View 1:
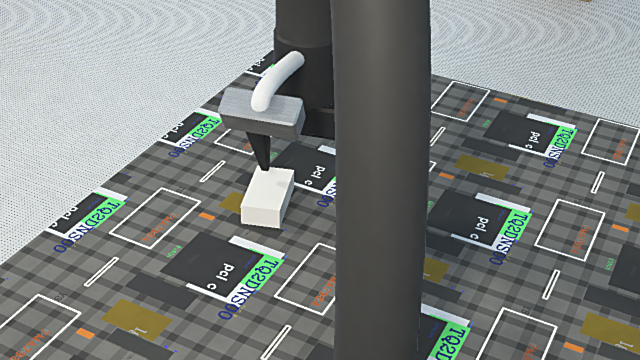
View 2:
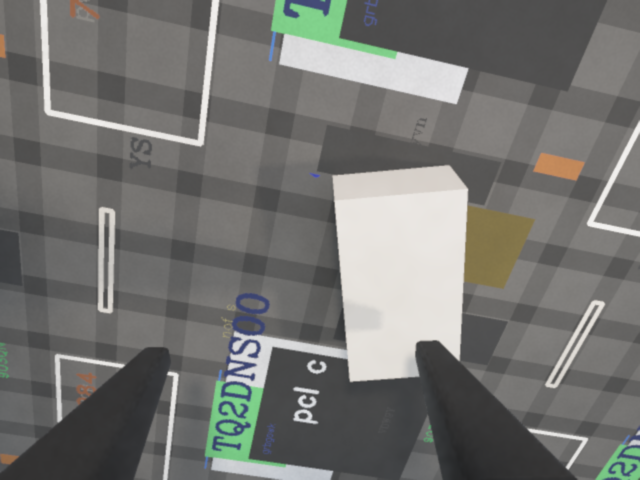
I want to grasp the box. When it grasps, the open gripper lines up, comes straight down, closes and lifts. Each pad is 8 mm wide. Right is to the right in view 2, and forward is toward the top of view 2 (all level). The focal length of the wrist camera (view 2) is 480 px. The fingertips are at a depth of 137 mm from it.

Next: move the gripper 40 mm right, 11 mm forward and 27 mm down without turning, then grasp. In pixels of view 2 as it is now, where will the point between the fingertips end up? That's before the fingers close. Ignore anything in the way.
(418, 270)

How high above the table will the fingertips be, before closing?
5 mm

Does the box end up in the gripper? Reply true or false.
true

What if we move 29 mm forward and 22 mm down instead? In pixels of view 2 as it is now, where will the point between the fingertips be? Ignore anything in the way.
(293, 226)
